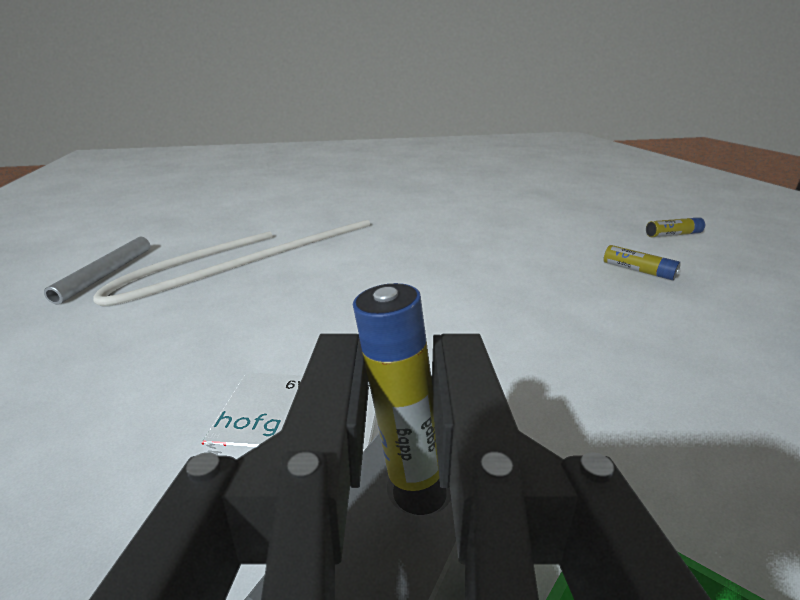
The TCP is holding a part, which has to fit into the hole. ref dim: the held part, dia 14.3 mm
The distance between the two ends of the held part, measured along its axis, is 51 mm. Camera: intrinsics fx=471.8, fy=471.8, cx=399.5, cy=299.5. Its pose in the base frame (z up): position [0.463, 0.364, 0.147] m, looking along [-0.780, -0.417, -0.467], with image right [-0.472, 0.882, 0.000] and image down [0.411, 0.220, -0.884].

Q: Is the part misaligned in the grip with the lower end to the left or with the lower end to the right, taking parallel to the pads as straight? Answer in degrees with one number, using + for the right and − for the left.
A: 8
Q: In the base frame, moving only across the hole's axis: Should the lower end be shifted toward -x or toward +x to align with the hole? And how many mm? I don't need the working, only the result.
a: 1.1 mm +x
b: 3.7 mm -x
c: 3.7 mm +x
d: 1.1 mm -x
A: b
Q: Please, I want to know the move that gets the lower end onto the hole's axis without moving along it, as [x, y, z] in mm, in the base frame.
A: [-3.7, -0.3, 0.0]
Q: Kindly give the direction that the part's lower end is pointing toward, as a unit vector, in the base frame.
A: [-0.06, 0.12, -0.99]
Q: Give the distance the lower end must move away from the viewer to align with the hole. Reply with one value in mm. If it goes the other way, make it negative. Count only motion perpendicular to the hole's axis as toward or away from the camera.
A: 3.5
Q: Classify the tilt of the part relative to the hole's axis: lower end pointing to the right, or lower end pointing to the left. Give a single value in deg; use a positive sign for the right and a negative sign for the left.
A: 8
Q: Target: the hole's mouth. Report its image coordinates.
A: [419, 487]
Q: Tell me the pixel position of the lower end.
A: [415, 468]
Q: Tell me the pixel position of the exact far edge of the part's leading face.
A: [416, 448]
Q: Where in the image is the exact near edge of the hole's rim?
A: [419, 510]
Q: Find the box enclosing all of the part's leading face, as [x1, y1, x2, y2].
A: [388, 448, 443, 491]
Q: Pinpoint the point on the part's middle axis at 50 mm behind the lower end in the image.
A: [386, 297]
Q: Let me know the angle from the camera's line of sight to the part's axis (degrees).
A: 43 degrees
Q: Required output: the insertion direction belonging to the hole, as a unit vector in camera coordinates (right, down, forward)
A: [0.00, 0.88, 0.47]
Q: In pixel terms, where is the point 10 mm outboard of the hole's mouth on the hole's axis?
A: [420, 460]
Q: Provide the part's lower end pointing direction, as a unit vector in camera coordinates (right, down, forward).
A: [0.14, 0.88, 0.46]
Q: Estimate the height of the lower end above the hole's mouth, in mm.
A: 10.9 mm
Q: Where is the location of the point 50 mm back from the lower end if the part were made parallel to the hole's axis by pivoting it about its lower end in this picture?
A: [419, 295]
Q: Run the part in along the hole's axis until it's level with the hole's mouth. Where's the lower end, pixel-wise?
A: [414, 498]
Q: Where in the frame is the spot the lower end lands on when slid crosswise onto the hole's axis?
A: [420, 458]
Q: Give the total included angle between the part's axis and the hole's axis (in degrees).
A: 8 degrees
